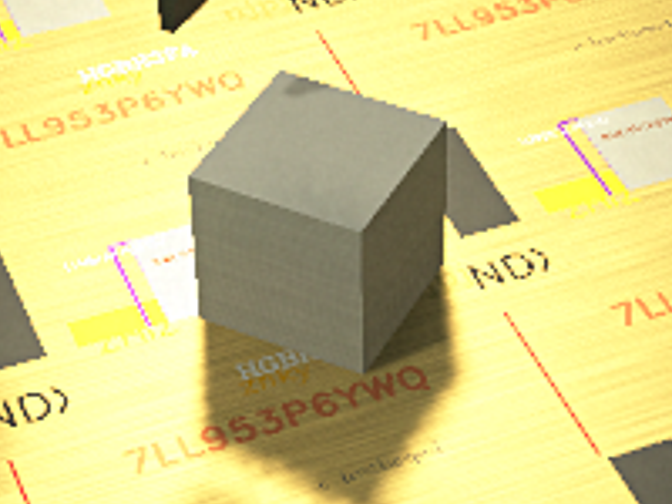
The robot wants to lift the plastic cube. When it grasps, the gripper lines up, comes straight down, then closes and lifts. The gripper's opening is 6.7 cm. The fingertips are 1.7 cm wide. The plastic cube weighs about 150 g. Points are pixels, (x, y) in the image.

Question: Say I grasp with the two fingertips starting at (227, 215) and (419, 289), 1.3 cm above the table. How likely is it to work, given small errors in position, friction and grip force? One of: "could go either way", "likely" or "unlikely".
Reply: likely
